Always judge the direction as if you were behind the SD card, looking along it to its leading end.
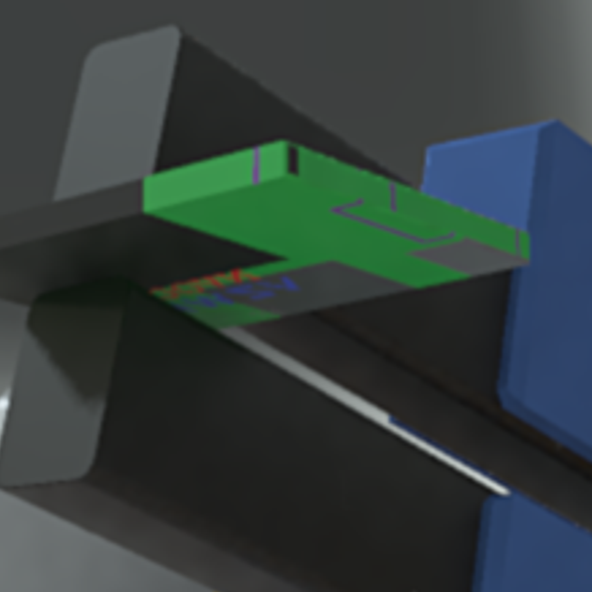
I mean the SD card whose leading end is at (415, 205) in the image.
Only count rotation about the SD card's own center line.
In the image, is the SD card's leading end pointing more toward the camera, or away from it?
toward
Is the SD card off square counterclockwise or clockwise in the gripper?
clockwise
